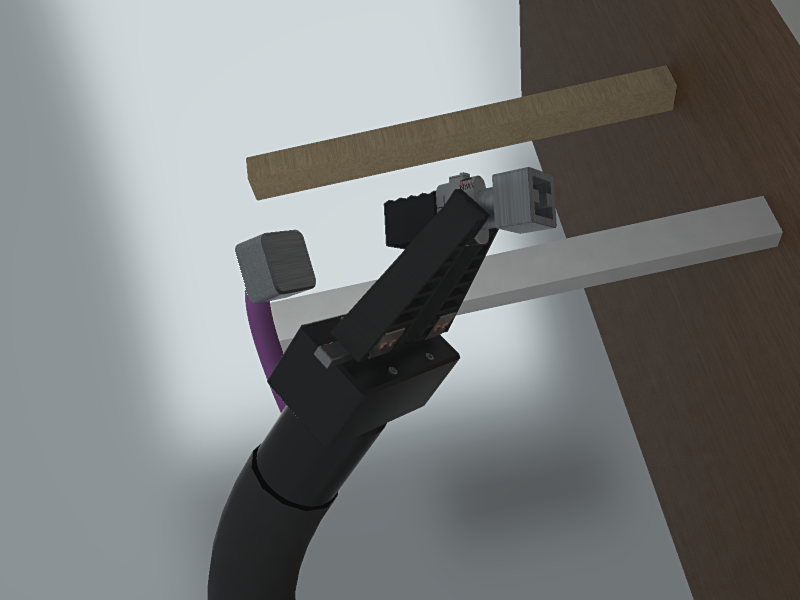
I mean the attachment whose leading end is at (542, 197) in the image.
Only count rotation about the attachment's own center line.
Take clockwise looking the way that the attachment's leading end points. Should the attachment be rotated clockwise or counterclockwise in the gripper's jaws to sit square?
clockwise

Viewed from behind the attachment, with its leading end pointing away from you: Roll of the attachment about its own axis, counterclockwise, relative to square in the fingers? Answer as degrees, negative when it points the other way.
11
